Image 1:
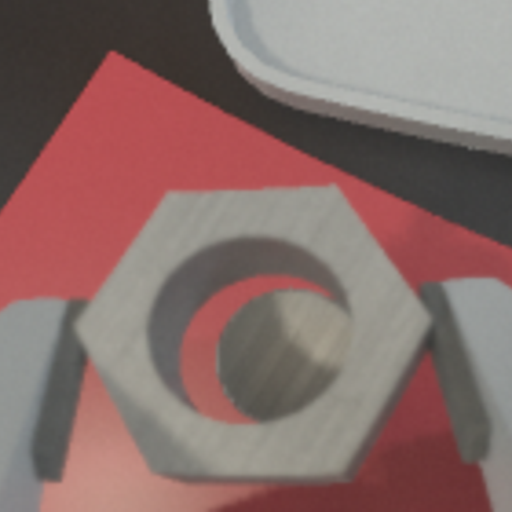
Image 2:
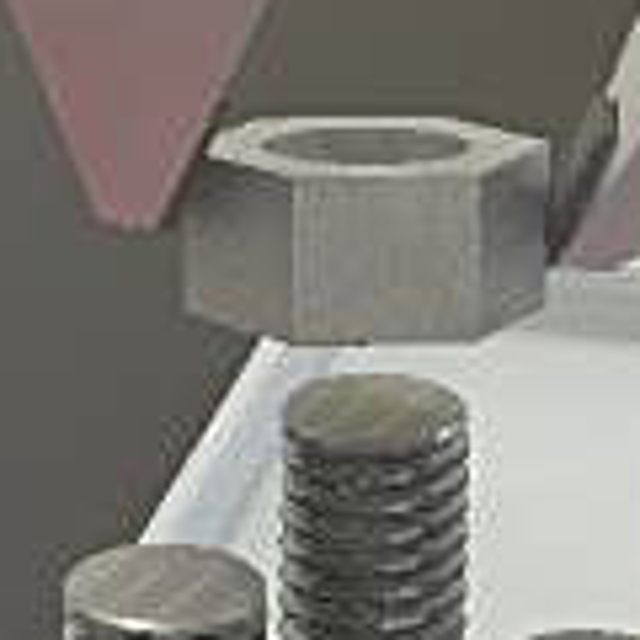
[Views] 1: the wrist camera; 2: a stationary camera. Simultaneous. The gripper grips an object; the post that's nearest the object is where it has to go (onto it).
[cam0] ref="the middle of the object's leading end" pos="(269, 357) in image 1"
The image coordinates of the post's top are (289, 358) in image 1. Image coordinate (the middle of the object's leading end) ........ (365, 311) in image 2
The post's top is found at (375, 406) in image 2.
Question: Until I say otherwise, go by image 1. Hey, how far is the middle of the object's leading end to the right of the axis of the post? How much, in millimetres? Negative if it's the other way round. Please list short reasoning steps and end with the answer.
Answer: Leading end at (269, 357), post at (289, 358)
Gap along the axis ≈ 8.3 mm
Pushed straight on, it lands at (280, 358)
Its miss has a component of 8.9 px to the left
Scale that way ≈ 9.91 px/mm
Offset = 8.9 / 9.91 = 0.9 mm
So: -0.9
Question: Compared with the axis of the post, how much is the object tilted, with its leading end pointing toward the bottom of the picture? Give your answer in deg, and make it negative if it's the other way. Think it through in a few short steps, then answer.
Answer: Leading end at (269, 357)
10 mm back along its center line: (254, 336)
If it were straight, that would be at (253, 354)
The difference has a component of 18.2 px toward the top of the picture
At about 11.04 px/mm, that's 18.2 / 11.04 = 1.6 mm
Its back end leans asin(1.6 / 10) = 9° that way, so its leading end points toward the bottom of the picture
So: +9
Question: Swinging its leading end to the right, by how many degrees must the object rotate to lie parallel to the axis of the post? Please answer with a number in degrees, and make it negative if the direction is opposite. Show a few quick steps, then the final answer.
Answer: Leading end at (269, 357)
10 mm back along its center line: (254, 336)
If it were straight, that would be at (253, 354)
The difference has a component of 1.1 px to the right
At about 11.79 px/mm, that's 1.1 / 11.79 = 0.1 mm
Its back end leans asin(0.1 / 10) = 1° that way, so its leading end points to the left
So: +1
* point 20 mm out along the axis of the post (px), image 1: (261, 354)
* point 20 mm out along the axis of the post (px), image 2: (379, 174)
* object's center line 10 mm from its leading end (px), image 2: (366, 189)
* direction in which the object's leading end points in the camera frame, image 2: [0.00, 0.99, 0.14]
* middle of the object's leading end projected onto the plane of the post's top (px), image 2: (364, 406)
